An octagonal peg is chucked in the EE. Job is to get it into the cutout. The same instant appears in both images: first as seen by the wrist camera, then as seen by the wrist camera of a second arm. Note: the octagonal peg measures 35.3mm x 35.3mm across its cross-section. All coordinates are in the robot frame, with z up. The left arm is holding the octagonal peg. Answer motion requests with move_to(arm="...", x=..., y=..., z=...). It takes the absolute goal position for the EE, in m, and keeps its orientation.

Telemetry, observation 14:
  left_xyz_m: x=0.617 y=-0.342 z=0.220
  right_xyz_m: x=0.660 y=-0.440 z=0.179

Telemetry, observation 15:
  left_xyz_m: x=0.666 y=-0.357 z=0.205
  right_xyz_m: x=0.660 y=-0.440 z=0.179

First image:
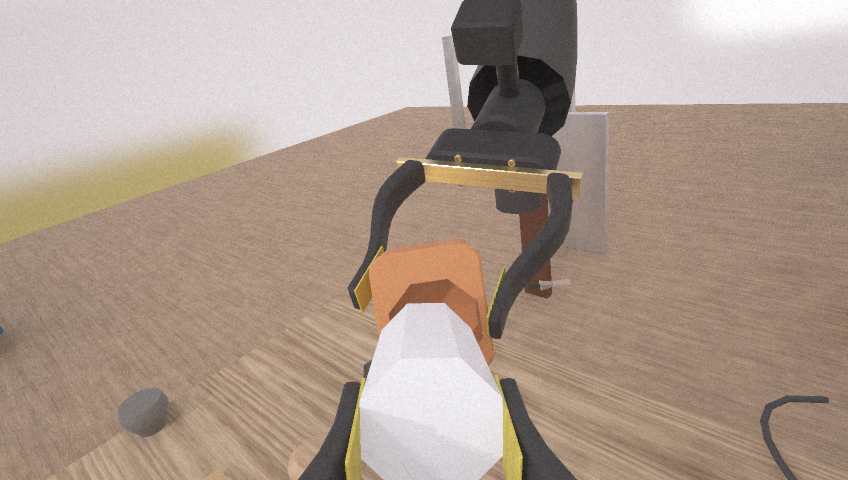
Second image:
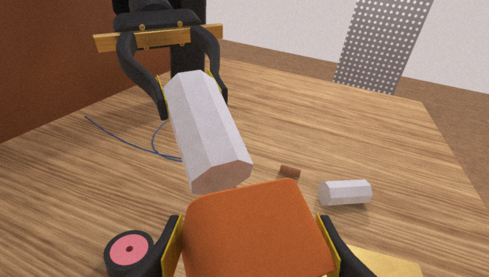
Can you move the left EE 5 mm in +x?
move_to(arm="left", x=0.671, y=-0.357, z=0.205)
